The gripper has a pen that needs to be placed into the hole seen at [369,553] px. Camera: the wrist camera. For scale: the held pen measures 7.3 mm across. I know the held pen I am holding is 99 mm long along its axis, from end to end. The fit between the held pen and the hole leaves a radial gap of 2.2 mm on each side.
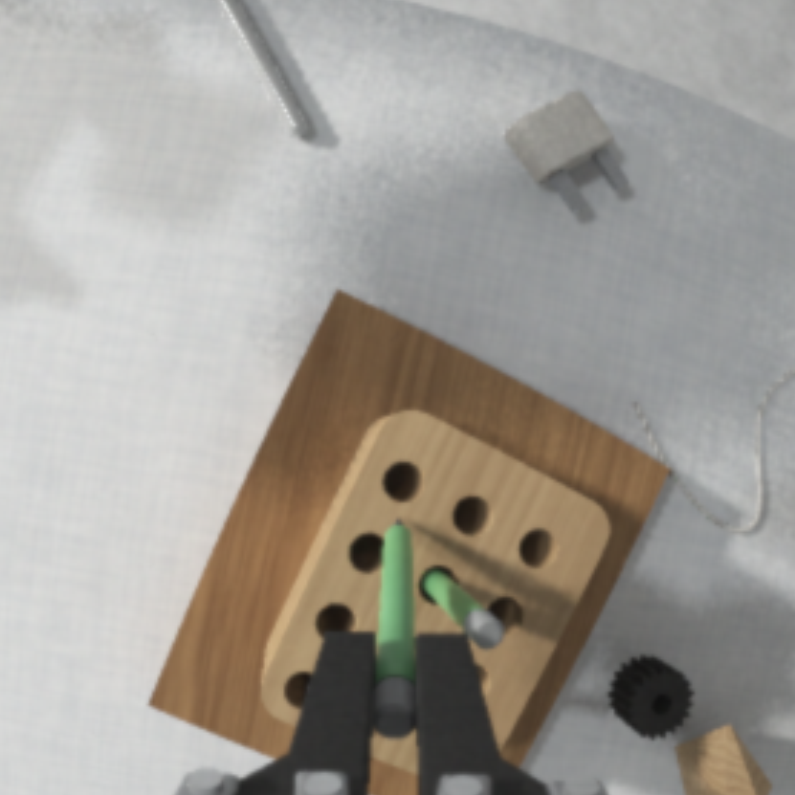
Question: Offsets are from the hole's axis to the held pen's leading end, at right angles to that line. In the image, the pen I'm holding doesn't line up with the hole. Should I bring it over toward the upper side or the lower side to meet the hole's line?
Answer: lower
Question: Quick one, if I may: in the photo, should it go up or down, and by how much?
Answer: Down, 9.8 mm
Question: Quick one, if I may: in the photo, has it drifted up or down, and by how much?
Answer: Up, 9.8 mm
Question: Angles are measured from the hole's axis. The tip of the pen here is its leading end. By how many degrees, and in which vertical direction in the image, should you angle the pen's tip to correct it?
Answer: 14° down
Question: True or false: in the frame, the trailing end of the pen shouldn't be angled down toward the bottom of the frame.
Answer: True
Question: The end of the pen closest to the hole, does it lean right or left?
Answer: It leans right.
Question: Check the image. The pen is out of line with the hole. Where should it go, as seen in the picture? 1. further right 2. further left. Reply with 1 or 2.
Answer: 2
